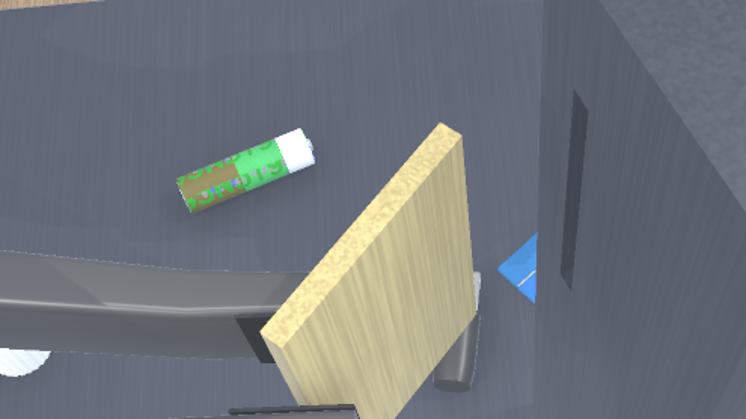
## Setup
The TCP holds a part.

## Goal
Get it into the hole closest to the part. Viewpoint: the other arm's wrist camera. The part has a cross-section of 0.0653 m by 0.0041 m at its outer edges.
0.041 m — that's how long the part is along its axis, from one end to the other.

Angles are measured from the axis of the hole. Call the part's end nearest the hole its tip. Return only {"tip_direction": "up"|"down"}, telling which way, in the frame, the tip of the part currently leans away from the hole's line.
{"tip_direction": "up"}
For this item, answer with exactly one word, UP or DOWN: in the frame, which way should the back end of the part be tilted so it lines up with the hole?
UP
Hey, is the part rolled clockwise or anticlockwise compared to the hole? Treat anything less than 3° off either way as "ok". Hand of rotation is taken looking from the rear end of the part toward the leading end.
ok
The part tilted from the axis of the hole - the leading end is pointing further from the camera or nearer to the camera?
Further
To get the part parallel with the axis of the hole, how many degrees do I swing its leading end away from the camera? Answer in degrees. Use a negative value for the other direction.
-13
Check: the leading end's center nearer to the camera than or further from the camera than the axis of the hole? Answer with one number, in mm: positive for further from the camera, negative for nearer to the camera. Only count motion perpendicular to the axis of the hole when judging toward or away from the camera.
-1.9
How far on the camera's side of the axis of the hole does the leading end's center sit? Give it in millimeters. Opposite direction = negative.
1.9
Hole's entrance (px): (572,204)
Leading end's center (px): (461,231)
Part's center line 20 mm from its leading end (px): (390,317)
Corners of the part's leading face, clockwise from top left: (440,121), (462,134), (477,313), (460,302)
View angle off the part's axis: 69°
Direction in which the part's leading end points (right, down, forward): [0.59, -0.74, 0.33]
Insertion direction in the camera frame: [0.89, -0.42, 0.16]
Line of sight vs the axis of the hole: 75°
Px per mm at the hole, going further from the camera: 1.5
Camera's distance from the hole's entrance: 20.6 cm
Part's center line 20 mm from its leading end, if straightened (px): (356,279)
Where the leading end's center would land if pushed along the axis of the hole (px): (565,183)
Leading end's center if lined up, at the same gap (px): (469,252)
